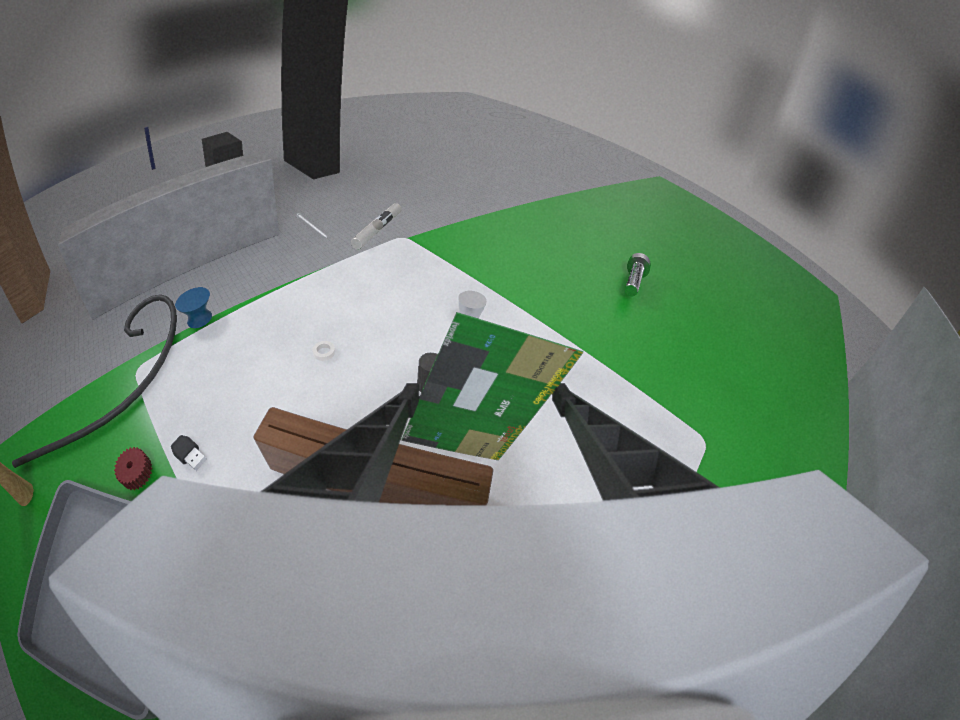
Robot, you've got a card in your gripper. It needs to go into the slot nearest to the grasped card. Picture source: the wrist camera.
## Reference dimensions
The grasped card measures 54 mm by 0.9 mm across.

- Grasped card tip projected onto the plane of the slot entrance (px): (448, 465)
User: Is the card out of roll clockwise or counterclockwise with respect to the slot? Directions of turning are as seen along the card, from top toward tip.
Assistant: Counterclockwise
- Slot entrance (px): (431, 473)
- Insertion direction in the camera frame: [-0.16, 0.67, 0.72]
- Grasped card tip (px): (451, 450)
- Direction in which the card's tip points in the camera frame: [-0.36, 0.66, 0.65]
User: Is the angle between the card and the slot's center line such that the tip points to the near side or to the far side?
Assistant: Near side
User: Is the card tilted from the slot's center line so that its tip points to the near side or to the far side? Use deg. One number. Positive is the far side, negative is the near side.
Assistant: -4
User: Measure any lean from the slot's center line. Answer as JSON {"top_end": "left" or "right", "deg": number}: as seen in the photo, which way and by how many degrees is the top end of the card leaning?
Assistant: {"top_end": "right", "deg": 12}
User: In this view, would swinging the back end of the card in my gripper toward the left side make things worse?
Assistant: No
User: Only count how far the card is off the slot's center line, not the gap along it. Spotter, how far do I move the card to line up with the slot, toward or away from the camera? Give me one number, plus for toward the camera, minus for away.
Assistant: +6.8 mm
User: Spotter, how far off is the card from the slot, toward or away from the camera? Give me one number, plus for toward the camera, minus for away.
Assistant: -6.8 mm
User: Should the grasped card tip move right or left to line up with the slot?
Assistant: Left
